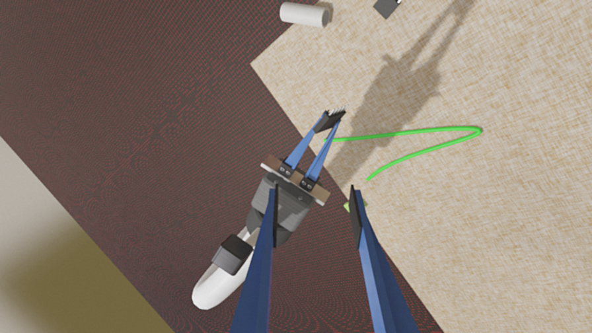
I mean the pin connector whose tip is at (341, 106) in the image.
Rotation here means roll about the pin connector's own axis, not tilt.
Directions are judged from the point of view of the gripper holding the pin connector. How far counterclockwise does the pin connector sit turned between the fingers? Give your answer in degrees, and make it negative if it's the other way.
24

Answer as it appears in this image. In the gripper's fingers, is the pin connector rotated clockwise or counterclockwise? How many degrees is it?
clockwise, 24 deg

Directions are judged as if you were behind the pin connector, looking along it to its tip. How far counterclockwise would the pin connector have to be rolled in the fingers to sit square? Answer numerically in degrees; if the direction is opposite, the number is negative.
-24

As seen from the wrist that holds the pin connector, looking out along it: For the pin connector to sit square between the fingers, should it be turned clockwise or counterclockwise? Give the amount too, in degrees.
clockwise, 24 deg
